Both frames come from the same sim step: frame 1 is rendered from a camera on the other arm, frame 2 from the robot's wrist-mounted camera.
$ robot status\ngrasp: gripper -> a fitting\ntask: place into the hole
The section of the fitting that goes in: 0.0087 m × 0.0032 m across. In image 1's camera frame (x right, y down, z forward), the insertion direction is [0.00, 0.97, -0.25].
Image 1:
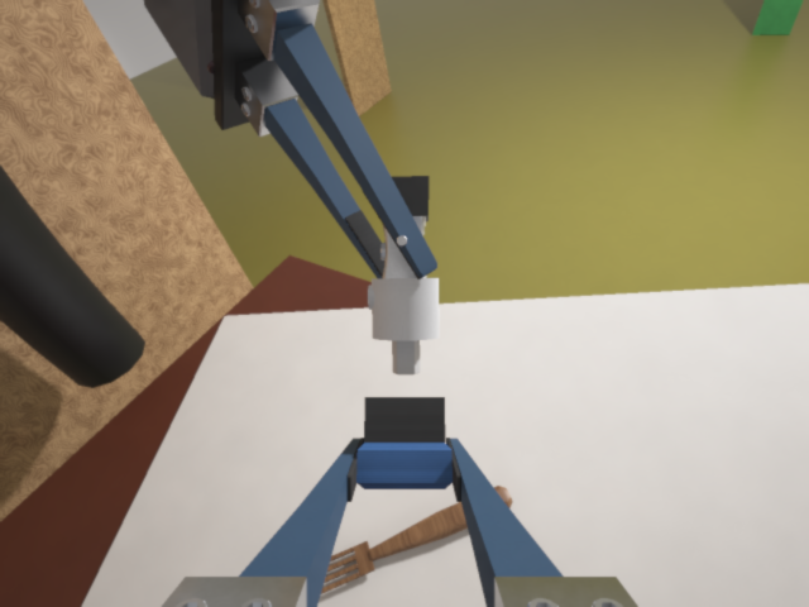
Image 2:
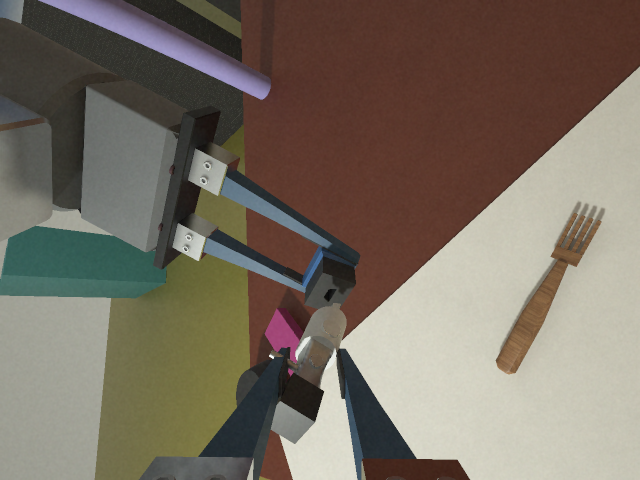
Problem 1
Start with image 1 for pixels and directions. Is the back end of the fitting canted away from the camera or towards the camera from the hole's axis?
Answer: Towards
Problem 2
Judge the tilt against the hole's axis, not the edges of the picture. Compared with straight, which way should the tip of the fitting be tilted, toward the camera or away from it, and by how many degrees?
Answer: Toward the camera, 17°
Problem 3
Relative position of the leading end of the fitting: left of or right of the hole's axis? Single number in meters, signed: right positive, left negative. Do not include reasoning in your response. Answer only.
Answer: 0.000
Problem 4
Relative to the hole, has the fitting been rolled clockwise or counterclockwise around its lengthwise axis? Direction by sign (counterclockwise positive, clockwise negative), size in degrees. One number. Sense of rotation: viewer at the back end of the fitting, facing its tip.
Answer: -2
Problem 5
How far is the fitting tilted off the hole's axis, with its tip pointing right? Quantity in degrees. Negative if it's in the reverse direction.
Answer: 1
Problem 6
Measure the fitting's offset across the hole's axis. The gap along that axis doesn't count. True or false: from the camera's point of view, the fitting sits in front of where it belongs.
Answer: False
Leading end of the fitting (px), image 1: (406, 373)
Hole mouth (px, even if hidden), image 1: (405, 398)
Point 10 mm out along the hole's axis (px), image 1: (405, 364)
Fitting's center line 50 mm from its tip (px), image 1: (404, 209)
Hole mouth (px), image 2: (329, 294)
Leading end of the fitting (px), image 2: (334, 308)
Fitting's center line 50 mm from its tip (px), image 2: (297, 400)
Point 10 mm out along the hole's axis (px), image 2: (329, 310)
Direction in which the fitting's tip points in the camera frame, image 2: [0.27, -0.44, 0.86]
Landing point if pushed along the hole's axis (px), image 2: (333, 296)
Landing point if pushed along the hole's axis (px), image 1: (406, 398)
